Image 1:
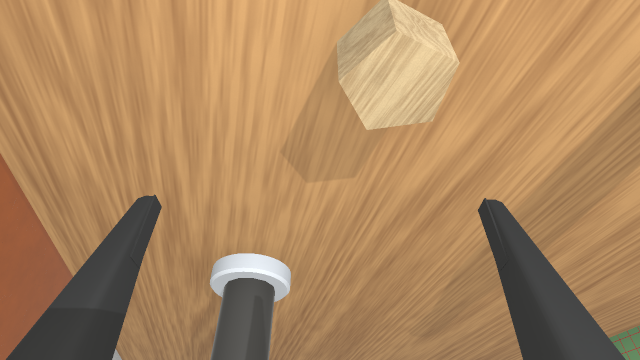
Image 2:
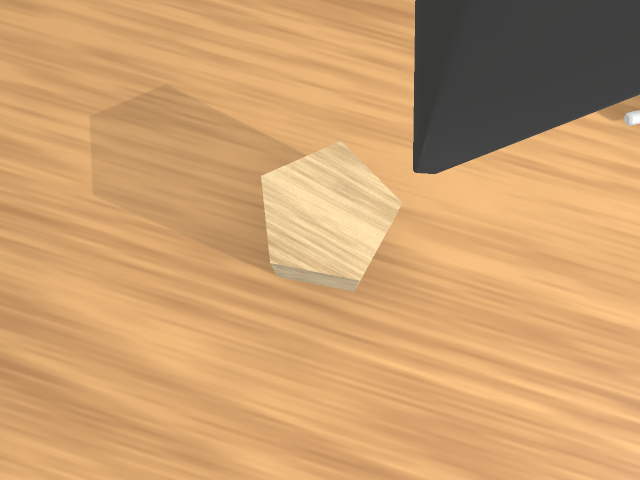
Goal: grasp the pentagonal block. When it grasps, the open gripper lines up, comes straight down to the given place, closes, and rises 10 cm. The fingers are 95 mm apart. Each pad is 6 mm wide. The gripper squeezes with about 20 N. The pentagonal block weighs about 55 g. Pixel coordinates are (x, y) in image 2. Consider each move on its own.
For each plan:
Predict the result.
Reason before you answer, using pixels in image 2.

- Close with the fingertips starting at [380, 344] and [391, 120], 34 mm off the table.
Way in: clear.
The fingers overlap it by 6 mm from their tips.
They meet a corner or a slope.
That's too steep for friction to hold.
Answer: It slips out as the fingers close.

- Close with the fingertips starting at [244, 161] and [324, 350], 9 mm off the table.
Way in: clear.
The fingers overlap it by 31 mm from their tips.
Width at the pads: 39 mm
Once gripped, the pads press on it about 20° from head-on.
Weight: about 55 g
Center of mass: [326, 222], 23 mm horizontally from the middle of where it's gripped
The pads can hold that.
Answer: It's held firmly, and lifts cleanly.

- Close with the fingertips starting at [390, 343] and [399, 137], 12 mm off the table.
Way in: clear.
The fingers overlap it by 28 mm from their tips.
They only catch its edge, so the first finger pushes it aside.
Answer: A finger catches its edge, and pushes it aside.
